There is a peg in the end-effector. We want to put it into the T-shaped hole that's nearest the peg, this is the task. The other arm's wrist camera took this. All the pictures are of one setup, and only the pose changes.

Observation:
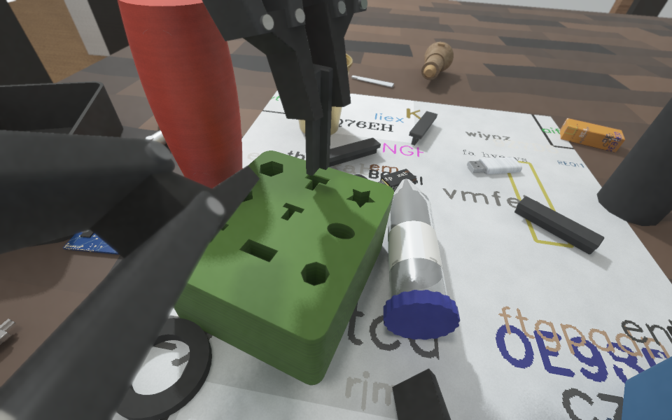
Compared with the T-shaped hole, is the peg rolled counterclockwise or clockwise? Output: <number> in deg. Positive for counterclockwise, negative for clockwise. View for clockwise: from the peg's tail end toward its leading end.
0
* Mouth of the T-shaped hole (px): (314, 182)
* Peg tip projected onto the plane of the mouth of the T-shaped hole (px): (314, 182)

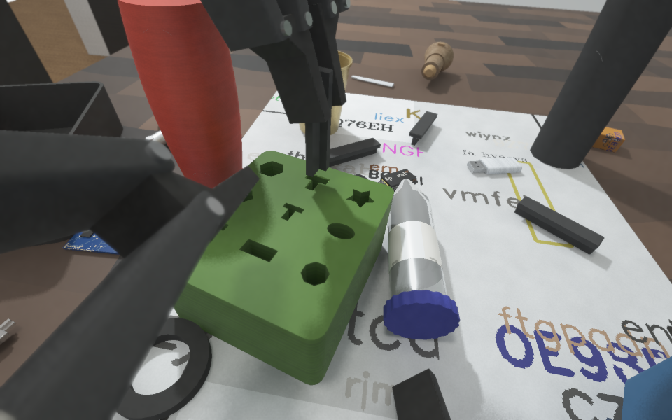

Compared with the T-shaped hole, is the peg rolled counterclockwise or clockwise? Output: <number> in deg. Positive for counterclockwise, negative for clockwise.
0
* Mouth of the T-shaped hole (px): (314, 182)
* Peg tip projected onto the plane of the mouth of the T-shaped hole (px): (314, 182)

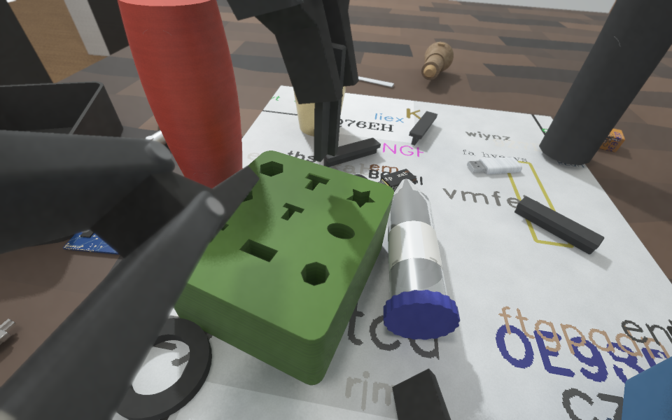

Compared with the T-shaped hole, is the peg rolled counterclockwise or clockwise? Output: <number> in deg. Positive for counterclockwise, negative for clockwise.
0
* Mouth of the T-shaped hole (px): (314, 182)
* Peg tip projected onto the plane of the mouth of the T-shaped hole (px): (321, 183)

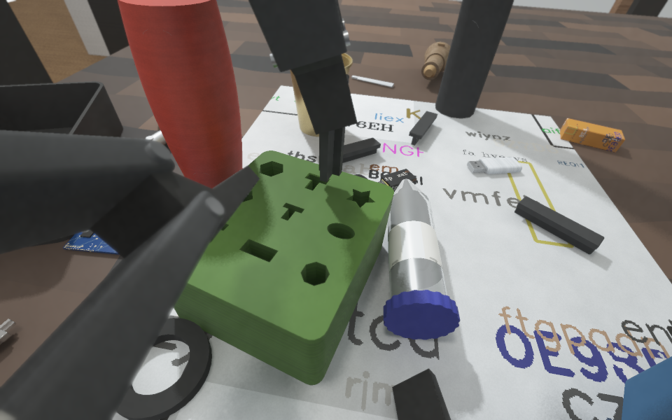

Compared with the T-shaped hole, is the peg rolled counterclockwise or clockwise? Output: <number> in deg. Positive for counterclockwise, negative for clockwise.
3
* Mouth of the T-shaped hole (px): (314, 182)
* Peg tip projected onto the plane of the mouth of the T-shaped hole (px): (327, 186)

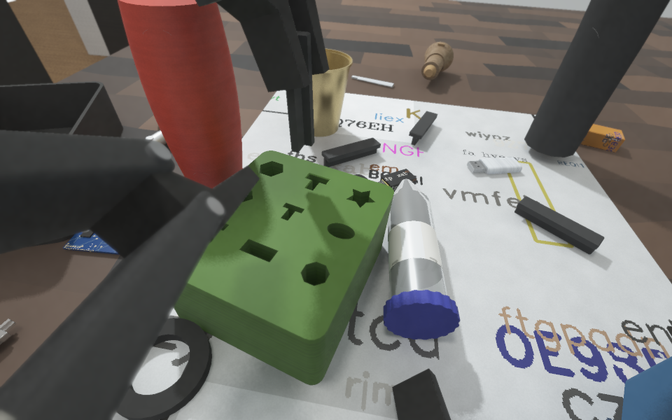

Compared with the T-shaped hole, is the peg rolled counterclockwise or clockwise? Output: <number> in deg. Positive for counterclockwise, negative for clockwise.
6
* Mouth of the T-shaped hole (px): (314, 182)
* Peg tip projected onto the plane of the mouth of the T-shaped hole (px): (300, 178)

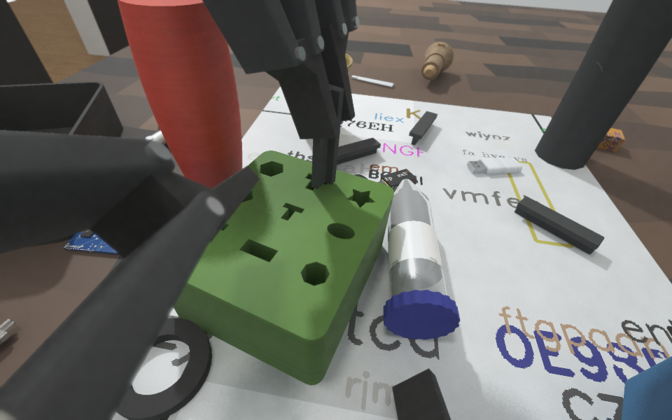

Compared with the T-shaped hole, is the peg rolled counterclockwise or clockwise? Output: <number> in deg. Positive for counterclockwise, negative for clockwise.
-7
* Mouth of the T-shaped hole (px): (314, 182)
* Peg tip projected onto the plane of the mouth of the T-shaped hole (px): (320, 184)

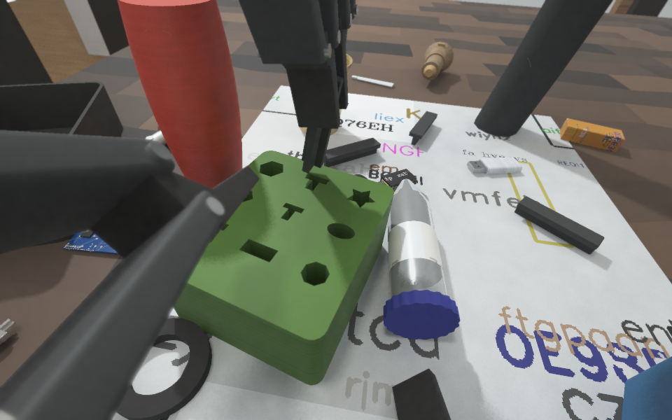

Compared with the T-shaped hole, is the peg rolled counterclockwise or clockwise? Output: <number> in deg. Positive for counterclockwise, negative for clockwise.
4
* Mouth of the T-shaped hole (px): (314, 182)
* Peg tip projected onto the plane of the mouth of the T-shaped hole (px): (309, 173)

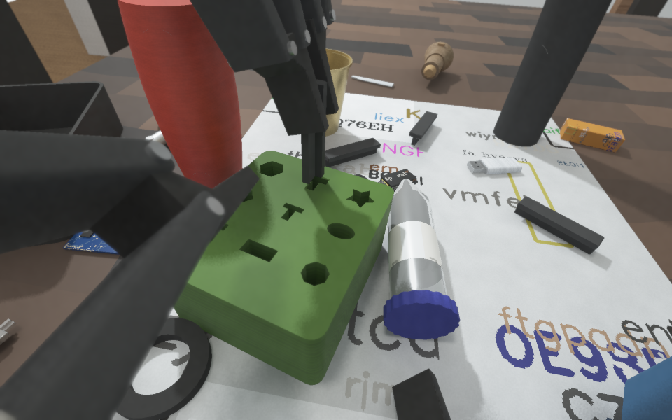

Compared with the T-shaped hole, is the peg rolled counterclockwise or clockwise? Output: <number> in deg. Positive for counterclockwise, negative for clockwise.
3
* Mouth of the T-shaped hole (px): (314, 182)
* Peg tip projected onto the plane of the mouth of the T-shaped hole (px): (310, 180)
